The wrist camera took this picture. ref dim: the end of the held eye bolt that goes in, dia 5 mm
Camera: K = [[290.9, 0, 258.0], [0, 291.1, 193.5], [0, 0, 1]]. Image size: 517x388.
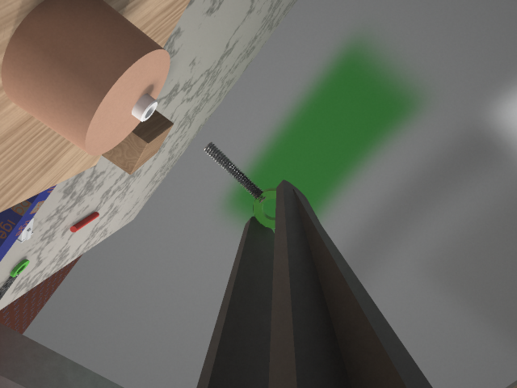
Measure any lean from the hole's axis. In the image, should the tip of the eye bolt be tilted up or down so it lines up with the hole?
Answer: down

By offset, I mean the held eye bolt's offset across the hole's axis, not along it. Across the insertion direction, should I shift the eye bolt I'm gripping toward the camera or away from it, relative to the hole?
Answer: I should shift it toward the camera.

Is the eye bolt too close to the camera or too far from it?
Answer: Too far

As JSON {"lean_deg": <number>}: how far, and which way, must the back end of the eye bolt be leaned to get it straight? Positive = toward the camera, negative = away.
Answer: {"lean_deg": -7}

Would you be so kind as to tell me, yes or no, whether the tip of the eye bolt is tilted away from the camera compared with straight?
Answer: Yes

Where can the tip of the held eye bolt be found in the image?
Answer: [207, 146]

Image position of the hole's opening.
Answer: [150, 111]

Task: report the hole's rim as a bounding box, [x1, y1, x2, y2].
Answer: [145, 105, 155, 118]

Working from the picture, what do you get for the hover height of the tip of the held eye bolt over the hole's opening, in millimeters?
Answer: 22.0

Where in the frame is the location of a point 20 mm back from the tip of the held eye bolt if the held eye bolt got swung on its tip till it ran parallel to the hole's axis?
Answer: [248, 176]

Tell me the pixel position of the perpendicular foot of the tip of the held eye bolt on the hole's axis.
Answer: [202, 150]

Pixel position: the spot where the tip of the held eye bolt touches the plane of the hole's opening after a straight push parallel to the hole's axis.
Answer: [159, 109]
